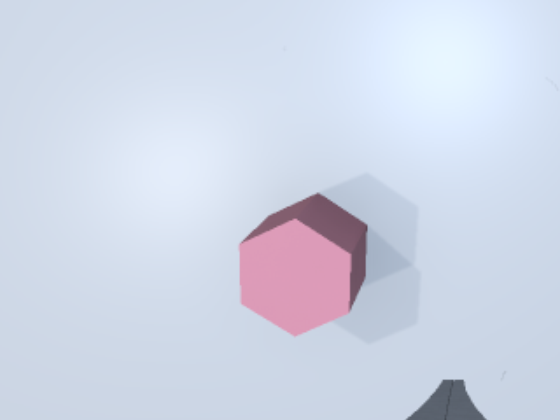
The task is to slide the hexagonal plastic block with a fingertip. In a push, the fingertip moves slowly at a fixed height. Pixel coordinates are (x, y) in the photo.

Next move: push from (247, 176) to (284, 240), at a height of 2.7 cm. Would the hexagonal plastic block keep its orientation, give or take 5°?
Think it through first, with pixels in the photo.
In the photo, it goes mostly down.
The center of mass is at (307, 262). Projected to the push's height, it's at (301, 270).
The push's line passes through the center of mass.
Pushing down, through the center of mass, slides it with almost no turn.
Answer: Yes.
